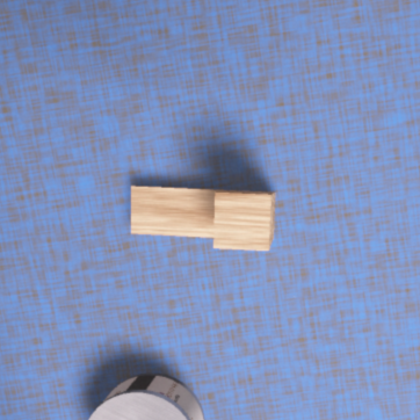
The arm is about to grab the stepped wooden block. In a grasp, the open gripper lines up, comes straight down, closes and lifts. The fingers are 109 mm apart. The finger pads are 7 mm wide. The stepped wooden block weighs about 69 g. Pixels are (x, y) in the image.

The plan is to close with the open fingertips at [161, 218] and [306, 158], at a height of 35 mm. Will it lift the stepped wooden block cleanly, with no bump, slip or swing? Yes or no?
No
